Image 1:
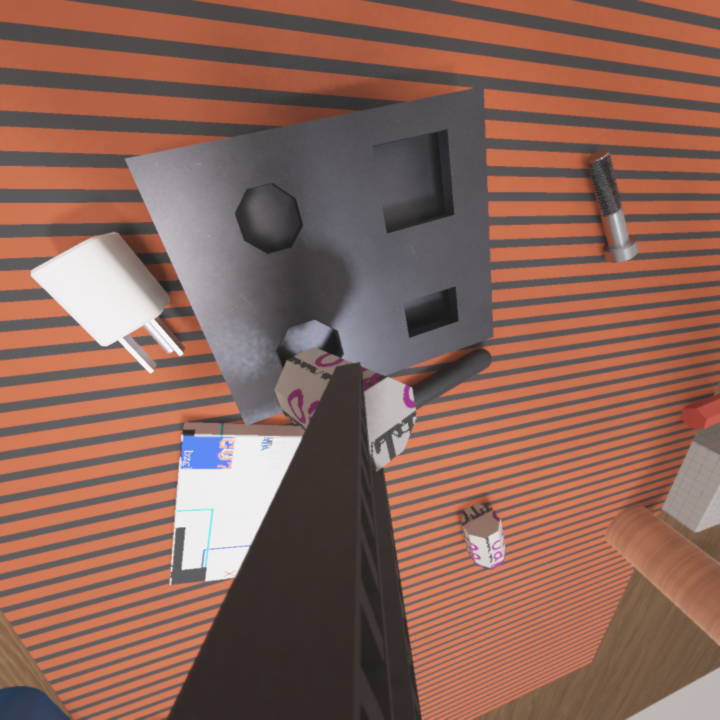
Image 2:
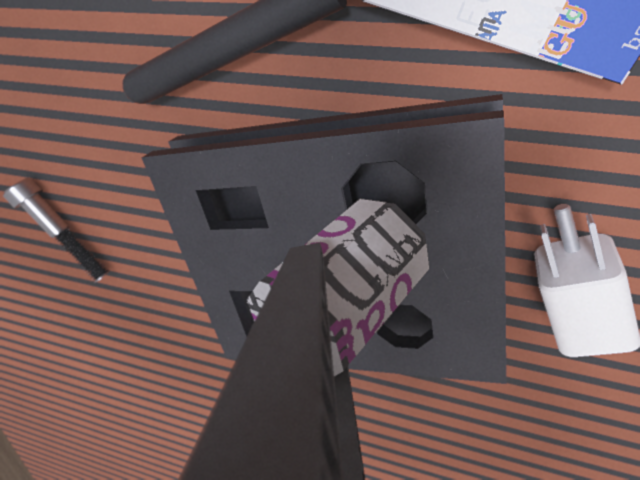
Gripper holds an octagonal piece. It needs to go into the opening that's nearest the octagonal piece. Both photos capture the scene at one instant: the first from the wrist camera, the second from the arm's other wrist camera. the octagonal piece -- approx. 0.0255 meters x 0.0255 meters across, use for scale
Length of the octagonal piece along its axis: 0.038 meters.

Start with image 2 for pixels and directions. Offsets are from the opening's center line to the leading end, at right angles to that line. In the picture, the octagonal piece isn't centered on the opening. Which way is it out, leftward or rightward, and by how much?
Rightward, 4.5 mm

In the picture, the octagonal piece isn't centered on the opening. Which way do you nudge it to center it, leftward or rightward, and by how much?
Leftward, 4.5 mm

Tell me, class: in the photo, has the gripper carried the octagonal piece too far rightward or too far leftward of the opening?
It has carried it too far rightward.

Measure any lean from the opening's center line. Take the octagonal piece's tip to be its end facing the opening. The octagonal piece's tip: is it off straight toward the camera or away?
Toward, by 10°.

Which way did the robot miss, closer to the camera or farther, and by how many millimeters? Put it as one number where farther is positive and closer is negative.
-2.7 mm

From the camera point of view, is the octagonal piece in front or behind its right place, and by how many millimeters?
In front, 2.7 mm

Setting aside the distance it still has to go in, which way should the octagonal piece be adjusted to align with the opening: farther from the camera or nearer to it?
Farther

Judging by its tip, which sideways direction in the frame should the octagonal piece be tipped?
Left
